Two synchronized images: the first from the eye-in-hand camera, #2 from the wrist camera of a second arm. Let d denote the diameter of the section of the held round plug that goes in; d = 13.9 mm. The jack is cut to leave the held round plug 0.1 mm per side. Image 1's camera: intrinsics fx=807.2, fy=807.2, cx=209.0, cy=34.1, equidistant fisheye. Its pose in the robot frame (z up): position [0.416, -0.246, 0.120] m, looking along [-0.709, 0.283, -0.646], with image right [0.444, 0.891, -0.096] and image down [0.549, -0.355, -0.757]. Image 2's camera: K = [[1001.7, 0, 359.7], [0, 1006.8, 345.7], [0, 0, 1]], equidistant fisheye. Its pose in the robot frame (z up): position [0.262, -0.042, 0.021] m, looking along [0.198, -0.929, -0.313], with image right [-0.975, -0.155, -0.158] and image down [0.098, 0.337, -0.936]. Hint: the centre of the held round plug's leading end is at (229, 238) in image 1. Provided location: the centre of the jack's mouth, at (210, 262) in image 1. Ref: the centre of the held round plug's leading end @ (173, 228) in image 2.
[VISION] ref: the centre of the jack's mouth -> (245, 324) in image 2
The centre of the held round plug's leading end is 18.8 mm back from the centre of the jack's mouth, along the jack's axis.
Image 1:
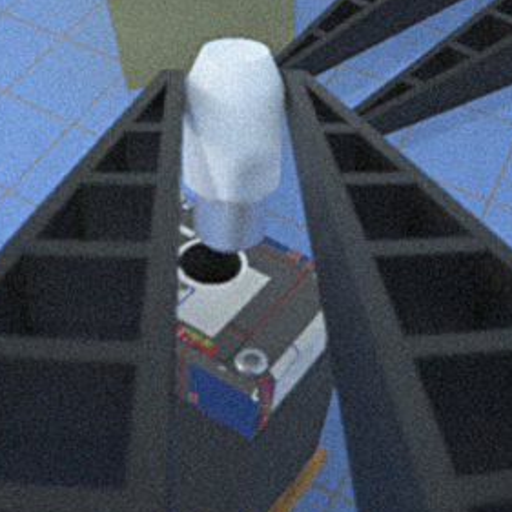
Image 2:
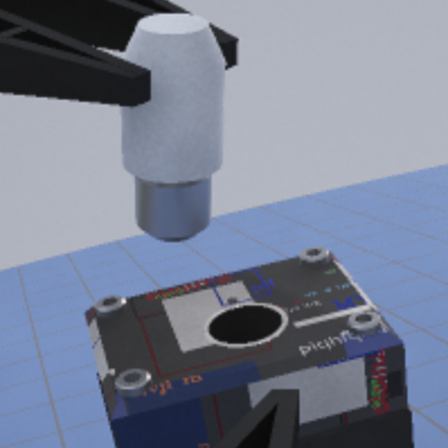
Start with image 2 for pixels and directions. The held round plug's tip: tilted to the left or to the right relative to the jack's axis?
Left
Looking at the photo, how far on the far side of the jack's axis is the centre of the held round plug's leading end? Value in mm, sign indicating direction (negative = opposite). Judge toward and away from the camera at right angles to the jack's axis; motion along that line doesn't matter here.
+6.5
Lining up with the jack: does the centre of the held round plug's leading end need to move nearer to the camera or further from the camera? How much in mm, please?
Nearer, 6.5 mm
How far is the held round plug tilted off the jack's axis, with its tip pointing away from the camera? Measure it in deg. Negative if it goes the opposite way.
+6
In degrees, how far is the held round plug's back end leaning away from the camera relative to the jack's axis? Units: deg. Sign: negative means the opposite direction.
-6
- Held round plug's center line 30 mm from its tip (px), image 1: (234, 99)
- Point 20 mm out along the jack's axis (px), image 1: (215, 194)
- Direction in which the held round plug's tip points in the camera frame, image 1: [-0.01, 0.94, 0.33]
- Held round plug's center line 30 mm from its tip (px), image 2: (172, 75)
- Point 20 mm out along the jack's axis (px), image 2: (230, 228)
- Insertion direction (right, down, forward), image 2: [0.08, 0.85, 0.53]
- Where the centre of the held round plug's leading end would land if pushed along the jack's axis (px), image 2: (189, 317)
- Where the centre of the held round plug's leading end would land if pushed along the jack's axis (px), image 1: (223, 302)
